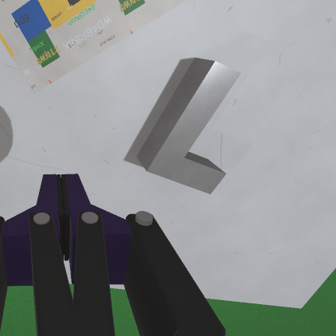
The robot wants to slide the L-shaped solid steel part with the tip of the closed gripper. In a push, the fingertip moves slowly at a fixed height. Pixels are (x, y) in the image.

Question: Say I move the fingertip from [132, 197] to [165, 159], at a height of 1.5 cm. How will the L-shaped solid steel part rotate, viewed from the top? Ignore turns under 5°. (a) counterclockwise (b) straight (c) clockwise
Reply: b
